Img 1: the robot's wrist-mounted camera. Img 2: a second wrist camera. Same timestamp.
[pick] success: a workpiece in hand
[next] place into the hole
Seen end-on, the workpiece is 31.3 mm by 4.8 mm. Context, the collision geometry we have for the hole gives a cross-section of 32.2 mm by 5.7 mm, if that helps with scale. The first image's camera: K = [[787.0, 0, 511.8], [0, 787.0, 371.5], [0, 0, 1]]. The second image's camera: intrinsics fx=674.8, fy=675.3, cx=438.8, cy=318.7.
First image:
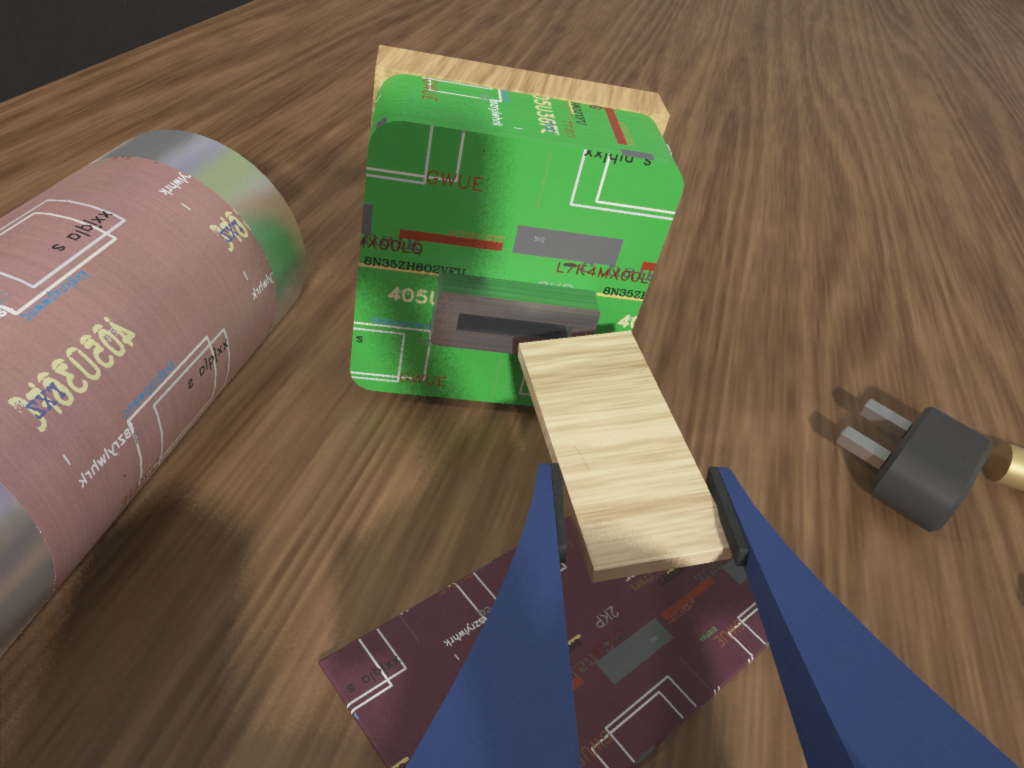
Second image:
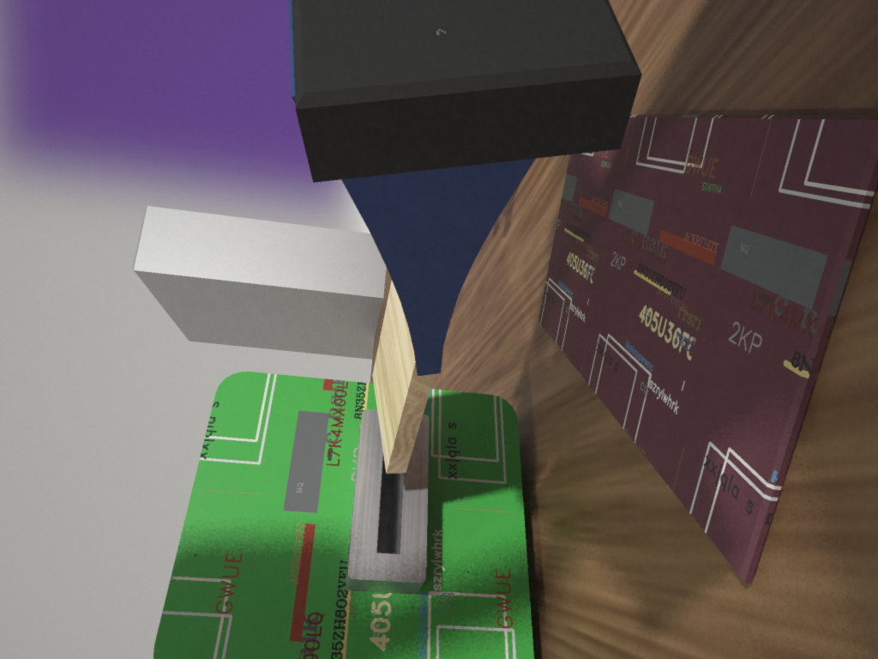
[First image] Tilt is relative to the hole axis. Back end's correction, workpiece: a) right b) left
b

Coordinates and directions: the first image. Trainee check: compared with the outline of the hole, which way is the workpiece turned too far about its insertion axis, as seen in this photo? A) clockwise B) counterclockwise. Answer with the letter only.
B

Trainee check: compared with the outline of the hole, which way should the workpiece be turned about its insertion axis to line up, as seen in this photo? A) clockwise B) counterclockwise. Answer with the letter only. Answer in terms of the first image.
A

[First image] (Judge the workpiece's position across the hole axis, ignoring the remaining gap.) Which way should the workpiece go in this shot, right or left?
It should go left.

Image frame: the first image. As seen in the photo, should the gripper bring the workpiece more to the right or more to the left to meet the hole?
It should bring it more to the left.

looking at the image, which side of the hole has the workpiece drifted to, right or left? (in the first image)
right

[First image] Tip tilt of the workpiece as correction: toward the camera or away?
As correction, the tip should be tilted 5° away from the camera.

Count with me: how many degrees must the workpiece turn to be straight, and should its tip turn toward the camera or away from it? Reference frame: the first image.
5 degrees, away from the camera.

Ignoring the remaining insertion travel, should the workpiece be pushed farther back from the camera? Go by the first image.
No.
